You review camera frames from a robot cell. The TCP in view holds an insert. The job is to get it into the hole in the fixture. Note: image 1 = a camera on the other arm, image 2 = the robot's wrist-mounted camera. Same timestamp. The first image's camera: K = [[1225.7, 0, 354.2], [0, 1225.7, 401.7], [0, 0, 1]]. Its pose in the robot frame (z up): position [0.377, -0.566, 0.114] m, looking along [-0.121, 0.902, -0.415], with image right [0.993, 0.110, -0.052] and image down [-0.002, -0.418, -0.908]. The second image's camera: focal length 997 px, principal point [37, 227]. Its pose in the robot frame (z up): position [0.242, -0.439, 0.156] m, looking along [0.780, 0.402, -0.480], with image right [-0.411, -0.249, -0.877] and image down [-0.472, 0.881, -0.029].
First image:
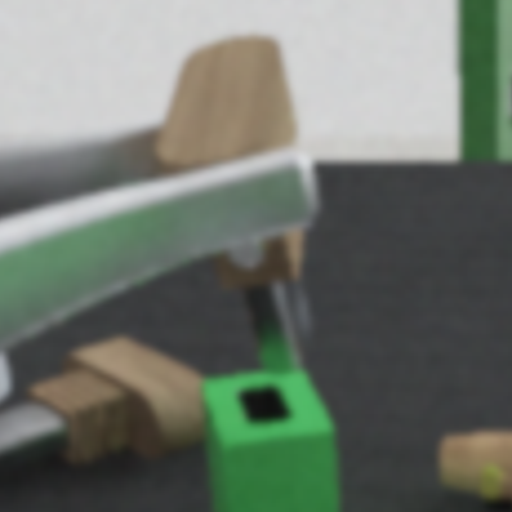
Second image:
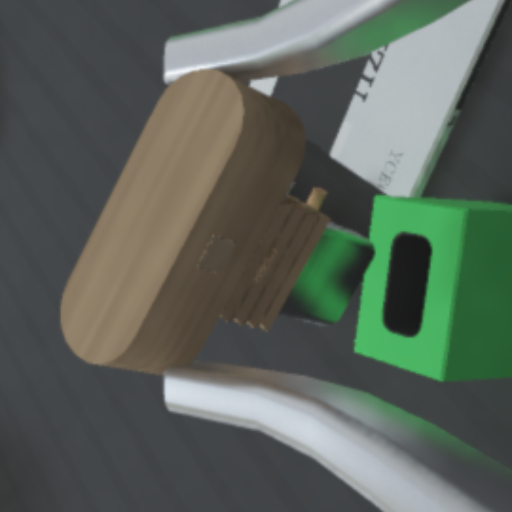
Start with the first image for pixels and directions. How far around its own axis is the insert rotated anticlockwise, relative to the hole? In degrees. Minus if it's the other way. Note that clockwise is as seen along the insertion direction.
-16.6

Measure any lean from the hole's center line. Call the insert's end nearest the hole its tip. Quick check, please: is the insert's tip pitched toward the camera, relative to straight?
No

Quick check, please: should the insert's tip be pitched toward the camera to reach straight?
Yes

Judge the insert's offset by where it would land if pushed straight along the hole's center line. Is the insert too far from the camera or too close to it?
Too far from the camera, by 0.8 mm.

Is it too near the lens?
No

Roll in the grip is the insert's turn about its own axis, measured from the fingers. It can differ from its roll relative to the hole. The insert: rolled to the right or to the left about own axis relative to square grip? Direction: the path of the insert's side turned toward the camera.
left
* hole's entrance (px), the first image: [263, 403]
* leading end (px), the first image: [288, 348]
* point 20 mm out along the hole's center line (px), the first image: [253, 291]
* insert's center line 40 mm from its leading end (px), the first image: [231, 129]
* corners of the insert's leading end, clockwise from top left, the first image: [271, 325], [310, 320], [305, 372], [265, 377]
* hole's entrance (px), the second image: [406, 284]
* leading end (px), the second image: [340, 279]
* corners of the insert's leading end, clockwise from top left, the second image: [347, 229], [379, 248], [333, 329], [302, 308]
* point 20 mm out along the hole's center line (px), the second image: [312, 284]
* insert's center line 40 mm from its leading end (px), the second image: [174, 227]
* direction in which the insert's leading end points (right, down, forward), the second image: [0.74, 0.20, 0.64]
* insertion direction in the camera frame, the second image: [0.88, 0.03, 0.48]
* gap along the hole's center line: 9.3 mm
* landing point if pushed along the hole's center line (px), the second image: [382, 279]
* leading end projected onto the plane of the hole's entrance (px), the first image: [292, 399]

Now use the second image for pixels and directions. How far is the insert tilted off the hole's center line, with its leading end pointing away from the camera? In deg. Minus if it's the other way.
12.5

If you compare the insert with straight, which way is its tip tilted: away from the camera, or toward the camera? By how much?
Away from the camera, 12.5 degrees
